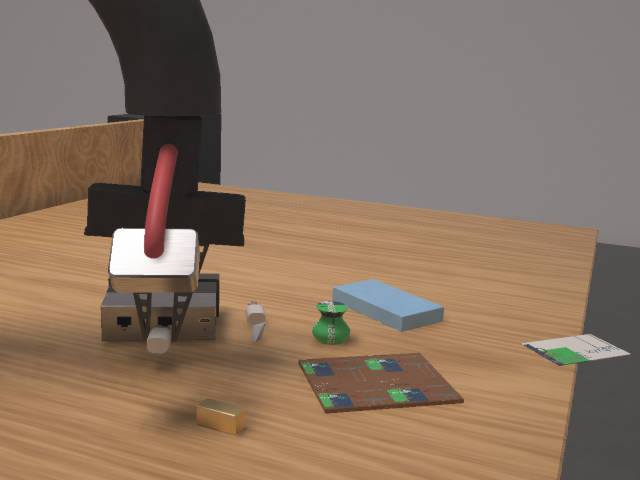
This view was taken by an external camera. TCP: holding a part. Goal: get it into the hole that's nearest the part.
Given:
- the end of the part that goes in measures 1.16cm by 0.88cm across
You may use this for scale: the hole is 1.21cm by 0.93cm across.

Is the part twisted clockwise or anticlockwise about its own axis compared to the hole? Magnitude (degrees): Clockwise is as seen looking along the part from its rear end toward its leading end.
Clockwise, 4 degrees
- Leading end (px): [162, 329]
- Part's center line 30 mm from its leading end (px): [158, 341]
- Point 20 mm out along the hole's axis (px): [163, 328]
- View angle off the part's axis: 21 degrees
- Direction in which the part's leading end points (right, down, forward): [-0.09, -0.23, 0.97]
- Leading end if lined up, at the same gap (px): [162, 330]
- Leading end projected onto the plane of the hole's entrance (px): [164, 319]
